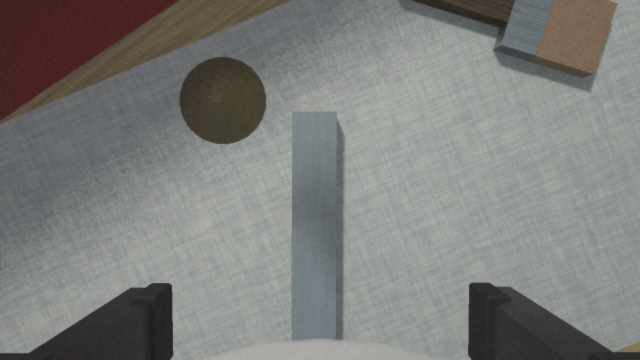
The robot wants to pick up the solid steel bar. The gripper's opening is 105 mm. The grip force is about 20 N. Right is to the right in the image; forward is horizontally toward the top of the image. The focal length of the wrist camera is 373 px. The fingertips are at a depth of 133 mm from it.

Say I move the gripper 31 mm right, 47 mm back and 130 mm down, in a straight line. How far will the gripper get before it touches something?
All the way
